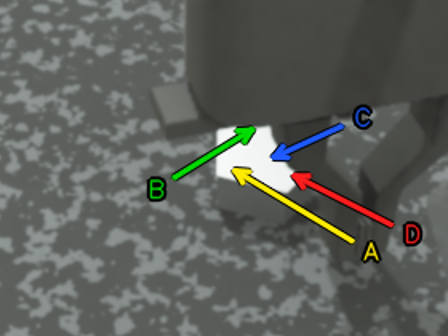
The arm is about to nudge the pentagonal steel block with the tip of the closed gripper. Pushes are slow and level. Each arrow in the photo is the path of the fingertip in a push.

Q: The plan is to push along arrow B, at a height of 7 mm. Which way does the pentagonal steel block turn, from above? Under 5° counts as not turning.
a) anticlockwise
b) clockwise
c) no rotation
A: b
